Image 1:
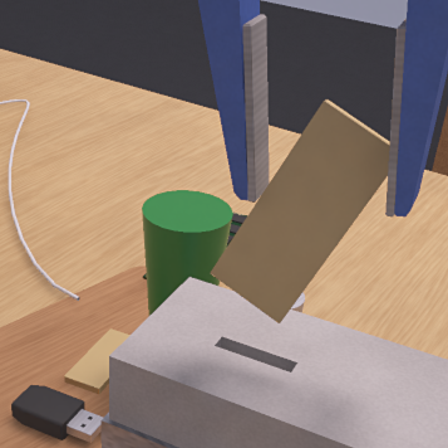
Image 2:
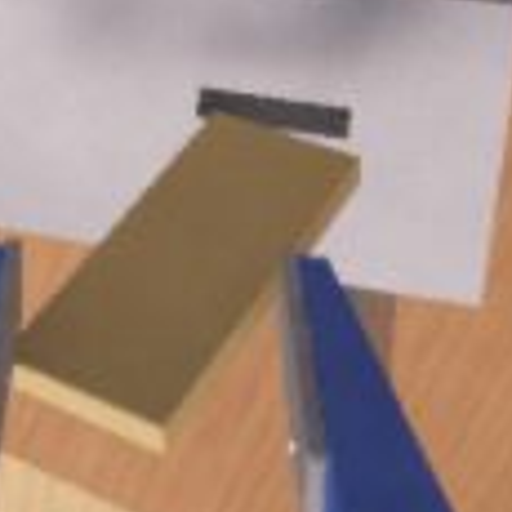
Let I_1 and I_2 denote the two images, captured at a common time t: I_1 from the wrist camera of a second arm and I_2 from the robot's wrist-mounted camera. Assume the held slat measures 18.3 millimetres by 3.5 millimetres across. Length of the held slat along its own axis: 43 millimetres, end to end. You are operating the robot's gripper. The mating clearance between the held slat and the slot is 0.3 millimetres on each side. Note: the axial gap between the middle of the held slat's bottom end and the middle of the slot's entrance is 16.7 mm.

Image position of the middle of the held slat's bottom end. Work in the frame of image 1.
x=246, y=296
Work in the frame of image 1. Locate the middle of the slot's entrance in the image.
x=255, y=354
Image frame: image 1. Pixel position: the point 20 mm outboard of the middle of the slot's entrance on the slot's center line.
x=265, y=279
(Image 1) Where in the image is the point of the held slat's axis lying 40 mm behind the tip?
x=356, y=137
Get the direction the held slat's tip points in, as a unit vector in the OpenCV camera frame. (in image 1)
[-0.51, 0.77, 0.40]
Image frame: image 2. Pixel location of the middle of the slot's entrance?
x=273, y=113
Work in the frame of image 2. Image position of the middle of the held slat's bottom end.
x=287, y=144
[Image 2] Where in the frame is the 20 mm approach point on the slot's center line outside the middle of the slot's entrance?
x=259, y=182
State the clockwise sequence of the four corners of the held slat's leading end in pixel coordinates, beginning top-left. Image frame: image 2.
x=215, y=109, x=361, y=155, x=362, y=180, x=217, y=133
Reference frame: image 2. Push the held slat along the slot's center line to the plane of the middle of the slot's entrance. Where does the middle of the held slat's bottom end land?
x=296, y=89
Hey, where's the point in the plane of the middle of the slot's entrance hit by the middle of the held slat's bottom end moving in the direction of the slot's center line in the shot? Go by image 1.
x=239, y=358
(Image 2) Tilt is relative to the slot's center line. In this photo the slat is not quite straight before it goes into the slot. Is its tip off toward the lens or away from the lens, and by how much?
Toward the lens, 20°
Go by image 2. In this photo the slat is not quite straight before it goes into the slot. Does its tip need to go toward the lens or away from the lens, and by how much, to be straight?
Away from the lens, 20°
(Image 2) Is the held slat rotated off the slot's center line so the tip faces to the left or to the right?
right
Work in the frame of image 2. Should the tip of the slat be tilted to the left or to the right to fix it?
The tip should be tilted to the left.
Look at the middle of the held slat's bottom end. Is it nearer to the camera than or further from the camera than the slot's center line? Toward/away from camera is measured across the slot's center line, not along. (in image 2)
nearer
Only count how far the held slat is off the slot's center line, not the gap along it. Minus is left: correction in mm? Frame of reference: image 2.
-2.3 mm
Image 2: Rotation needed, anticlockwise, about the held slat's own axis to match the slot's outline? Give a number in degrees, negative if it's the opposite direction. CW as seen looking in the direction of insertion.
-4
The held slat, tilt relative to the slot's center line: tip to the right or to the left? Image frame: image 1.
left
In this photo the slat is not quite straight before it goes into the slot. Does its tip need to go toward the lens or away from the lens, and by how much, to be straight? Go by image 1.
Away from the lens, 10°
